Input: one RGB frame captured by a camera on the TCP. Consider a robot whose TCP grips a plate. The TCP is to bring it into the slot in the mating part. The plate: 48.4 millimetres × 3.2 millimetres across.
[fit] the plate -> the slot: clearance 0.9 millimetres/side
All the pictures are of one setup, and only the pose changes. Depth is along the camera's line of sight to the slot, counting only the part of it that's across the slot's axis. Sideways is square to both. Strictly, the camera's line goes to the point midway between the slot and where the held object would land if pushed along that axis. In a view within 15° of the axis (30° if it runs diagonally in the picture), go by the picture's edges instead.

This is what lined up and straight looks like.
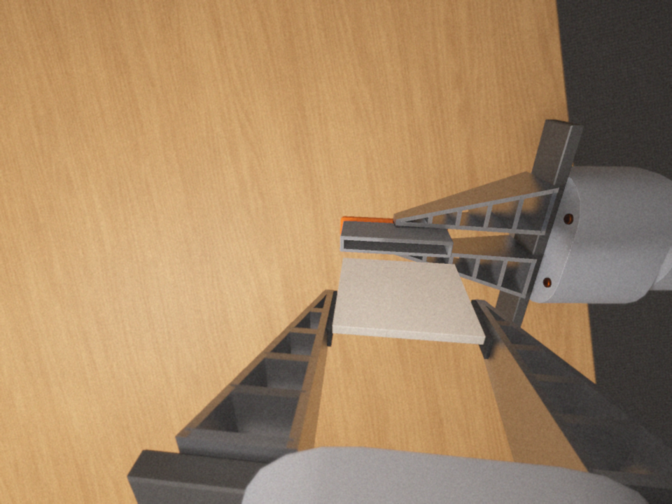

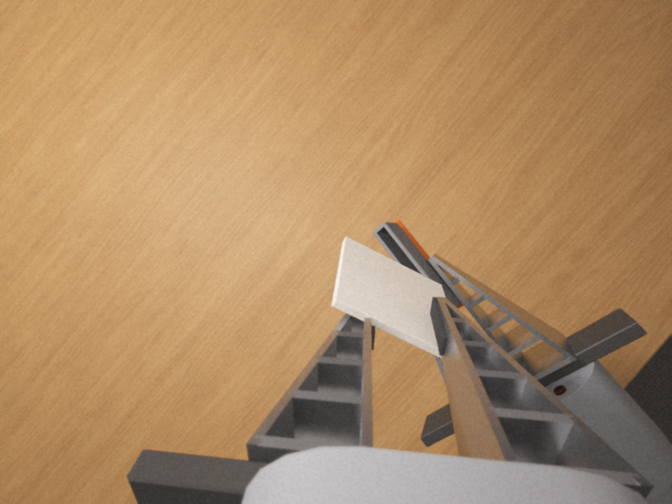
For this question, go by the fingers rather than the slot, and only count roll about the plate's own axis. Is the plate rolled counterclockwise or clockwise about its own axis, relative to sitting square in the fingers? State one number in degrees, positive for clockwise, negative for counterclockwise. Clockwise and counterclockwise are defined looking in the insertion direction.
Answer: +26
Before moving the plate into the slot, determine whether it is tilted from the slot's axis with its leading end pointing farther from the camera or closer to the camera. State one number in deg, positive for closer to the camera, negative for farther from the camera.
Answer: -12
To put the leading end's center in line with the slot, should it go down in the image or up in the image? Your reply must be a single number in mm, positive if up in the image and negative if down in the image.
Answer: -5
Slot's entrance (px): (411, 269)
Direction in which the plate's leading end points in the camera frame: [0.10, -0.45, 0.89]

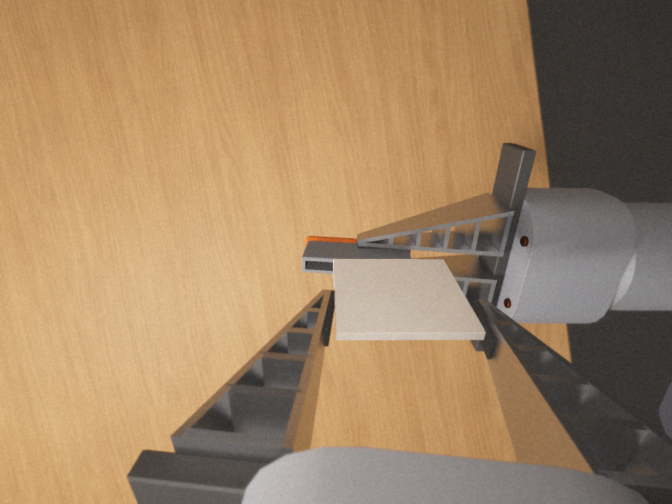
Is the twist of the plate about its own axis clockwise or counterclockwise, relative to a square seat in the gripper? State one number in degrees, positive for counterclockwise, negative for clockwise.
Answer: 0
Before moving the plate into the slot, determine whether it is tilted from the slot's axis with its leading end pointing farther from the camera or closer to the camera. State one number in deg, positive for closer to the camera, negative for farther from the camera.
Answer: +3
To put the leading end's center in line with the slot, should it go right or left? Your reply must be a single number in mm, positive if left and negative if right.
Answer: +15
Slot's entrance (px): (355, 268)
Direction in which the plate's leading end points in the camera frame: [-0.02, -0.48, 0.88]

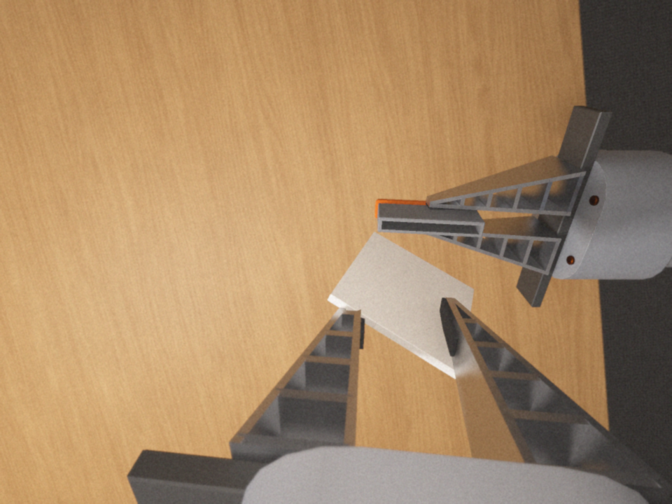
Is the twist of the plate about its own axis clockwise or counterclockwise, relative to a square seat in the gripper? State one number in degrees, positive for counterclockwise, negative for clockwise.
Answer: -21
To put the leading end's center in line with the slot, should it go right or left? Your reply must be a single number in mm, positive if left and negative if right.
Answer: -8
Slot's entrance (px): (430, 227)
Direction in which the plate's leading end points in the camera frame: [0.40, -0.48, 0.78]

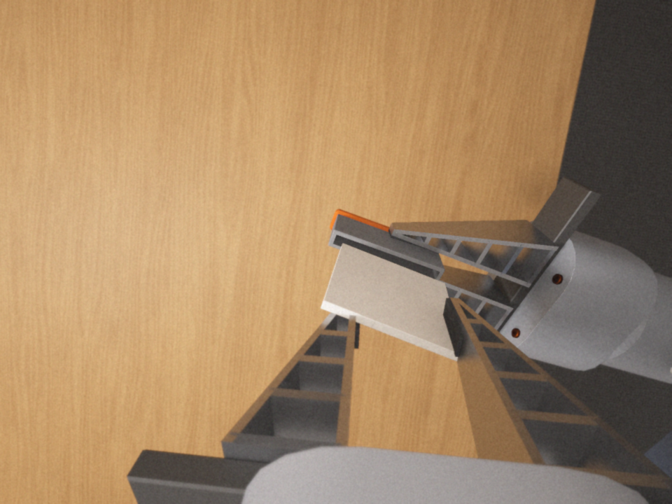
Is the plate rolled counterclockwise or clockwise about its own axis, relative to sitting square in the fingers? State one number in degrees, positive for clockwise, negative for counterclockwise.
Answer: +19
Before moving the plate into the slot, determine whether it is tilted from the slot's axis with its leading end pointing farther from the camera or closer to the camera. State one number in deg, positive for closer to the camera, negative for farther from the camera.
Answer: -3
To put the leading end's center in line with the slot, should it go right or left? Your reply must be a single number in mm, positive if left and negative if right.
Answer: +2
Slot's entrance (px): (386, 257)
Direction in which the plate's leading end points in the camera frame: [0.15, -0.40, 0.90]

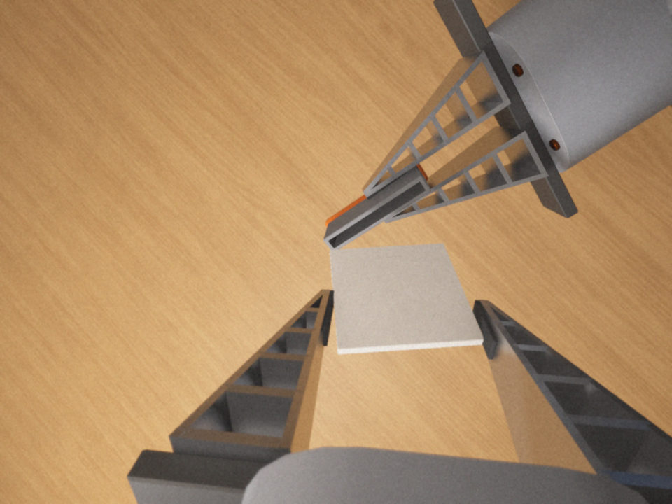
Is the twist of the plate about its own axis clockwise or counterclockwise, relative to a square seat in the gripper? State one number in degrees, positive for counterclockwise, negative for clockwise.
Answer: 0
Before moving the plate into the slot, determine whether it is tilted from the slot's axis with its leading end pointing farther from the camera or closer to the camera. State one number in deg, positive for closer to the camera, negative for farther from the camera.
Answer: +18
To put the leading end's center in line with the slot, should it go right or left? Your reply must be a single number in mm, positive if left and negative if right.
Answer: +5
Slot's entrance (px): (374, 217)
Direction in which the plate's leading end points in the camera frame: [-0.06, -0.68, 0.73]

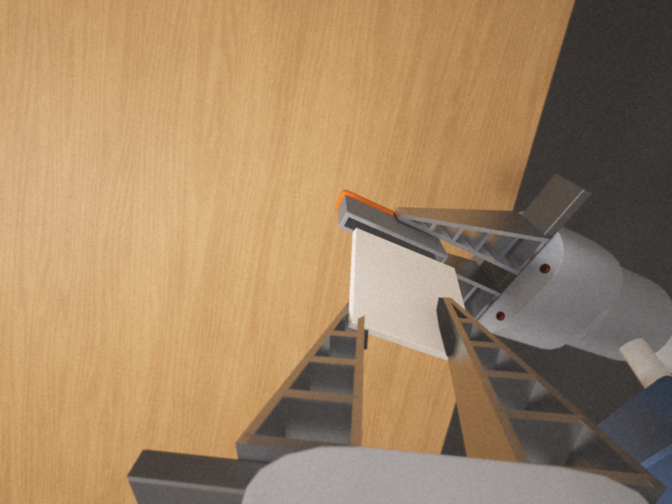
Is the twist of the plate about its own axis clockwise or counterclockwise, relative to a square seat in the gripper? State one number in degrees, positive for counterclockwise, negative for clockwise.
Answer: -25
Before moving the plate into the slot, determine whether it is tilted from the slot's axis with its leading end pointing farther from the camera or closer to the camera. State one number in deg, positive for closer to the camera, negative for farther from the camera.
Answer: +8
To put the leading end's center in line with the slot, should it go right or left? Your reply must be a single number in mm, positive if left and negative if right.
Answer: +3
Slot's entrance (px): (395, 242)
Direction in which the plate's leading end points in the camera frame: [0.07, -0.66, 0.75]

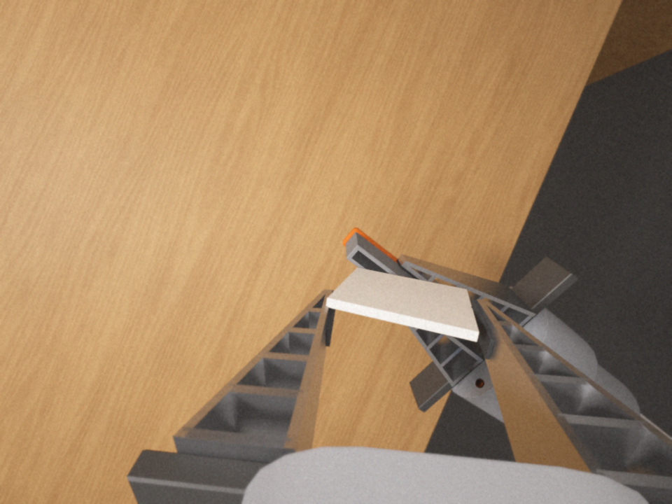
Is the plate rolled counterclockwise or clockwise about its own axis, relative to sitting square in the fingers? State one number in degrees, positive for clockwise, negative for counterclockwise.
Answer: +5
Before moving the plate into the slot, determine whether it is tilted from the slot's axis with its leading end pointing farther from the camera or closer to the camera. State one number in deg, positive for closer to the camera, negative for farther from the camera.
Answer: -15
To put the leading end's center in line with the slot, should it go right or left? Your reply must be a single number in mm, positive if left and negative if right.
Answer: +6
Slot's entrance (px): (395, 285)
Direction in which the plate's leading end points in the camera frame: [0.28, -0.17, 0.95]
